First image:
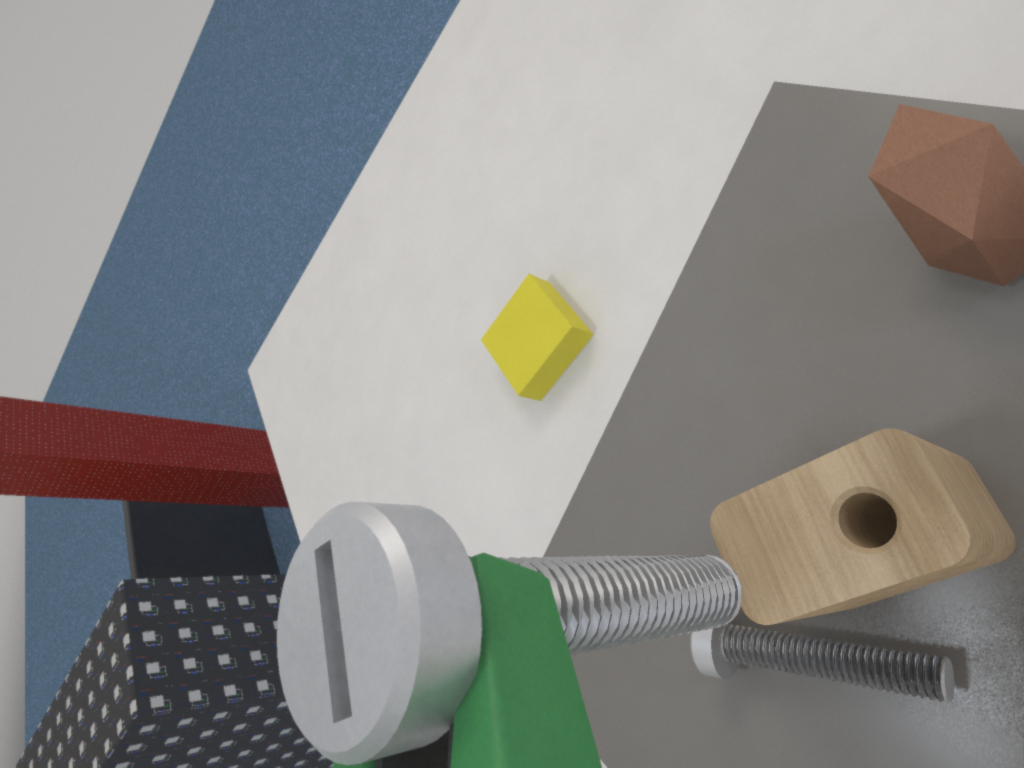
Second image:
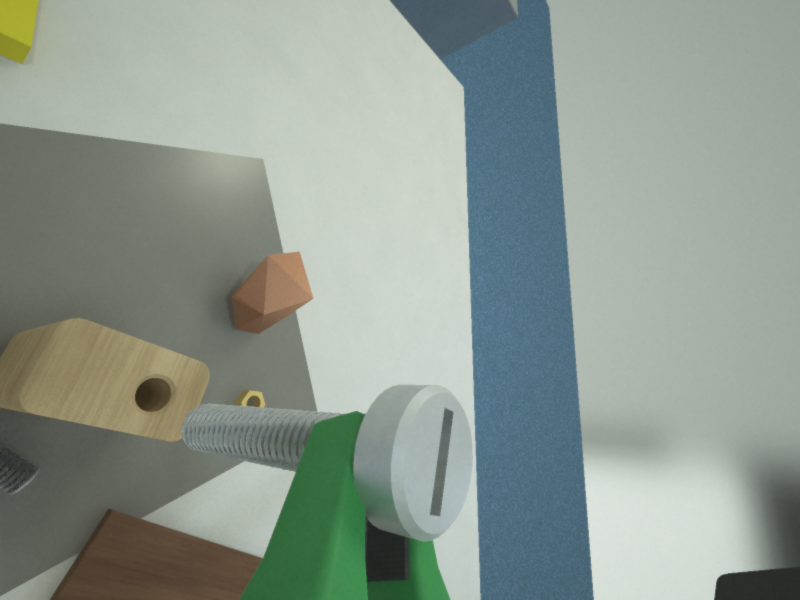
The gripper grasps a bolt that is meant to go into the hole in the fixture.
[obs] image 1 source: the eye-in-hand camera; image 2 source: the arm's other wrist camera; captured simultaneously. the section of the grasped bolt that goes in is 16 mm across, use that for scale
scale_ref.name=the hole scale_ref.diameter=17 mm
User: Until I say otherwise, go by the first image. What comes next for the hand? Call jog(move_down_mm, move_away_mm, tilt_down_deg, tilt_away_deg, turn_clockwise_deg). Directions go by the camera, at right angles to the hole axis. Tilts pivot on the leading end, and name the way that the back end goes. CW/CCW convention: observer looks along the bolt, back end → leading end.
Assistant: jog(-17.5, -9.6, 0, 0, 0)
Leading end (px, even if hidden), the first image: [710, 590]
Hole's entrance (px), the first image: [865, 520]
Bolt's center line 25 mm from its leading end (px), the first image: [649, 596]
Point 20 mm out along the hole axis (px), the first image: [842, 518]
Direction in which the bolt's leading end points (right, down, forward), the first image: [0.68, 0.18, 0.71]
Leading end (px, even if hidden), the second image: [203, 426]
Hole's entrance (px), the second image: [155, 394]
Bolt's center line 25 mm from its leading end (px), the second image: [245, 432]
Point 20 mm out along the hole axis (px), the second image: [173, 395]
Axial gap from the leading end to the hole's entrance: 83.4 mm
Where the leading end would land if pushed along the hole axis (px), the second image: [111, 414]
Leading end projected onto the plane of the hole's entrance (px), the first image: [839, 578]
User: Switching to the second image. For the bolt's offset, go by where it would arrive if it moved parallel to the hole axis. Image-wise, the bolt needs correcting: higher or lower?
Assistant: Higher
